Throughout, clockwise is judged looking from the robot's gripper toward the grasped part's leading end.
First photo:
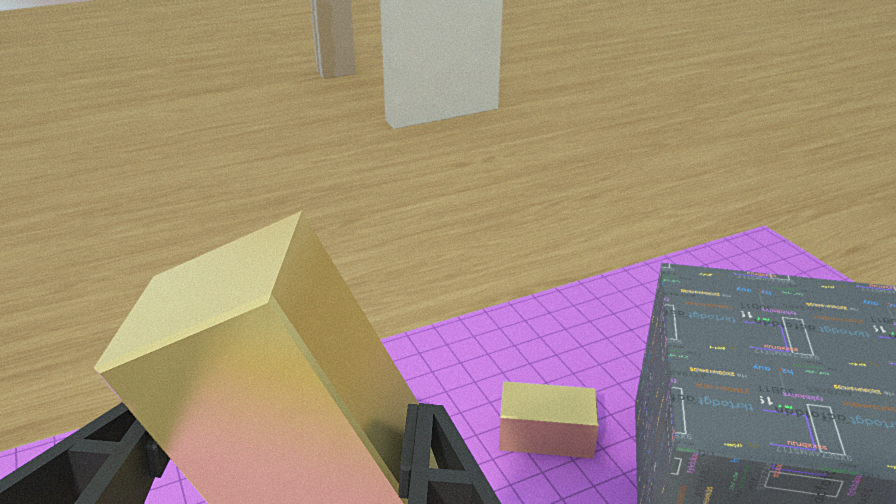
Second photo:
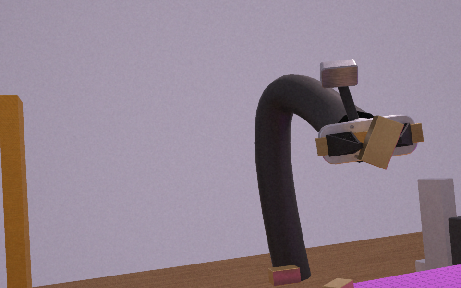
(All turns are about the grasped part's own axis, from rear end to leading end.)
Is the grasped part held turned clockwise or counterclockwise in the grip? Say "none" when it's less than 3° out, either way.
counterclockwise
